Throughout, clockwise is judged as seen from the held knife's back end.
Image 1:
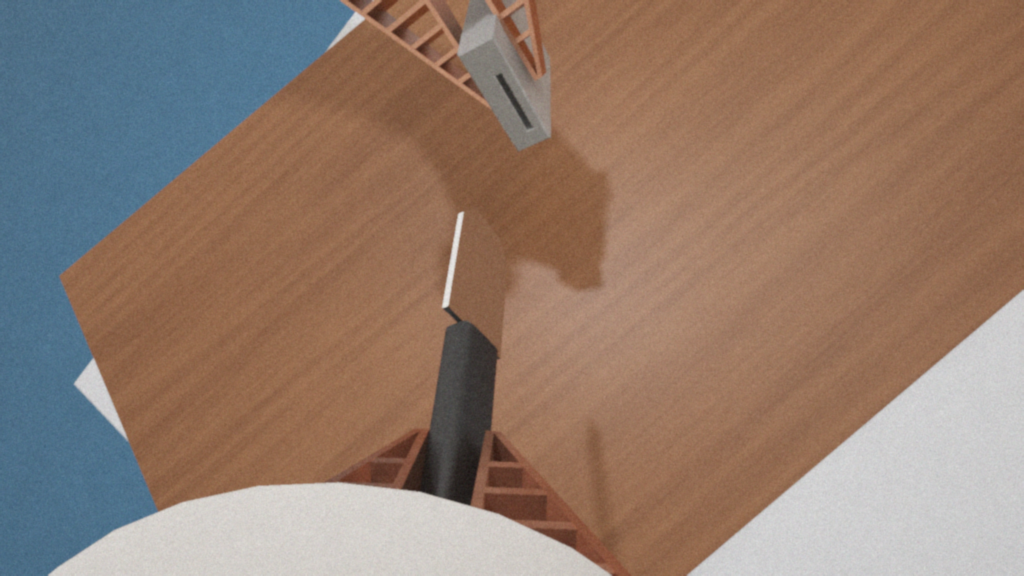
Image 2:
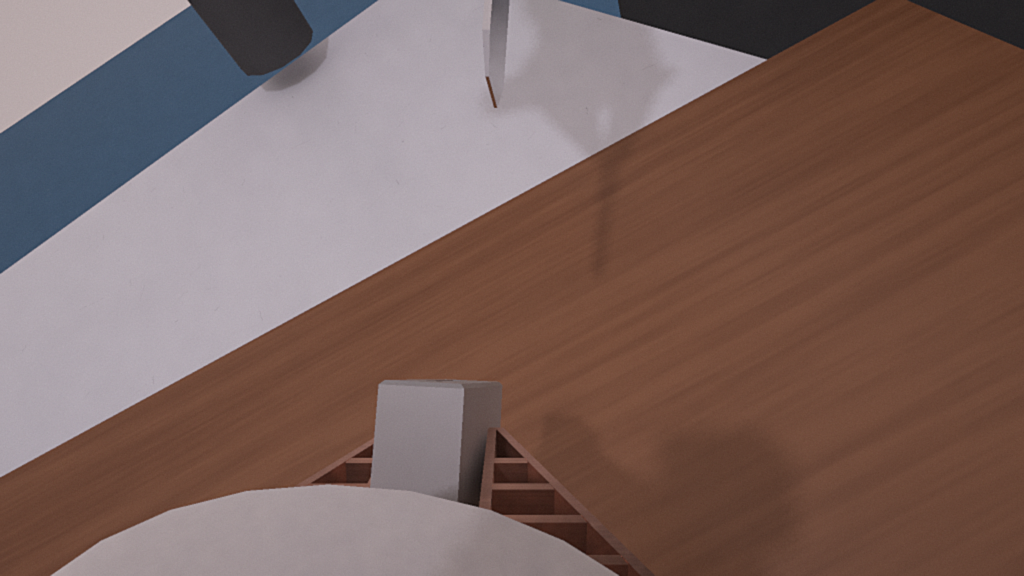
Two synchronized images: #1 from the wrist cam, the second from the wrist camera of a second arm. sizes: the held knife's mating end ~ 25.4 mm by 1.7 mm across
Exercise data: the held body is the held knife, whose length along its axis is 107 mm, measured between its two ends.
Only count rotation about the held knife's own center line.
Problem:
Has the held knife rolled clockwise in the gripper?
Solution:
No

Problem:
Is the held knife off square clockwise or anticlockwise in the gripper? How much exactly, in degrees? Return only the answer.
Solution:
Anticlockwise, 30°
